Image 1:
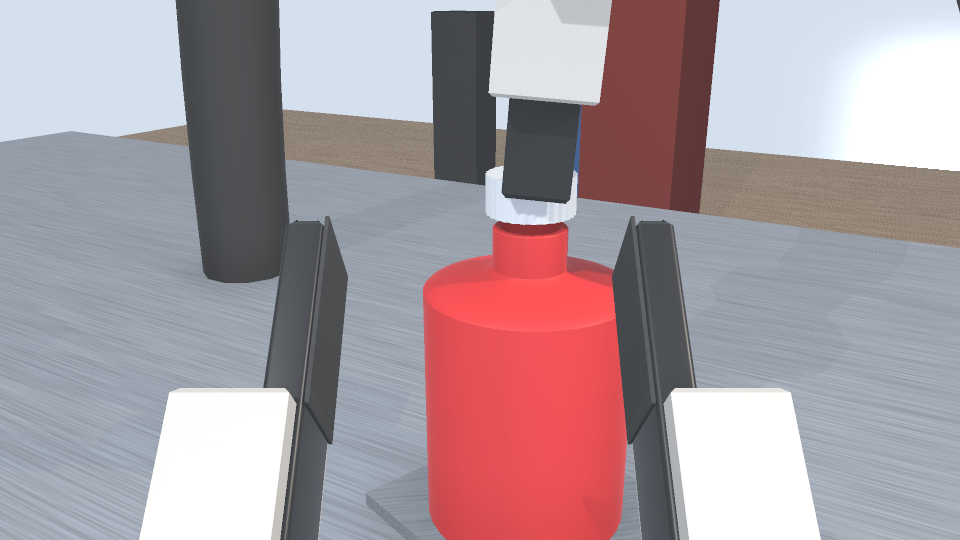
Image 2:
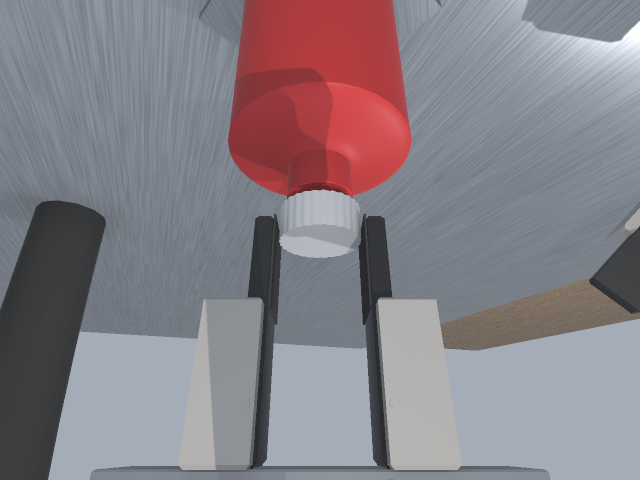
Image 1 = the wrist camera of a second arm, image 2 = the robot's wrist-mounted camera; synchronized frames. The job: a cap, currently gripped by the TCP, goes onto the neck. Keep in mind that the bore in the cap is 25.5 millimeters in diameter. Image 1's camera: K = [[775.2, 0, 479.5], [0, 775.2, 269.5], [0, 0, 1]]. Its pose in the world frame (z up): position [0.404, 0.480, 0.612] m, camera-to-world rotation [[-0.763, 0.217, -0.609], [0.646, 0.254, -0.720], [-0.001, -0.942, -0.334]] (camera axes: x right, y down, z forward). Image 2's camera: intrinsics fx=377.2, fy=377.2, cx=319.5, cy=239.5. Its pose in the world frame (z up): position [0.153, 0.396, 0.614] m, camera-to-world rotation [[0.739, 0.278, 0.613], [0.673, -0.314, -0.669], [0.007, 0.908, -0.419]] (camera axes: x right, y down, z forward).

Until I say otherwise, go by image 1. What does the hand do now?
It's lined up and straight, so push it straight on.

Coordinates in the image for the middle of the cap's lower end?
(530, 212)

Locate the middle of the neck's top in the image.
(530, 226)

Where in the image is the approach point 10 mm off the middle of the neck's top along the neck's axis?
(531, 196)

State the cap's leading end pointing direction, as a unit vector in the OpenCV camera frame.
[0.01, 0.94, 0.33]

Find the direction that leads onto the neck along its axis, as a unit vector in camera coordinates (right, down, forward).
[0.00, 0.94, 0.33]

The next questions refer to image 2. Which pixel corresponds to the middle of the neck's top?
(320, 200)

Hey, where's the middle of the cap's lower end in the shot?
(319, 210)

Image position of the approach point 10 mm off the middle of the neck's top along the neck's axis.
(320, 223)

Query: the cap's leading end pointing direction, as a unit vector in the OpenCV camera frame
[-0.01, -0.91, 0.41]

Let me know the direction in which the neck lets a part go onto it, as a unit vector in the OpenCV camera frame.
[-0.01, -0.91, 0.42]

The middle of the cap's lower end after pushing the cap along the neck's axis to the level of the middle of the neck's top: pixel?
(319, 200)

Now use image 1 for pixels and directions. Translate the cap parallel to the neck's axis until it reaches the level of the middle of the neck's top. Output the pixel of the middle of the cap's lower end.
(530, 226)
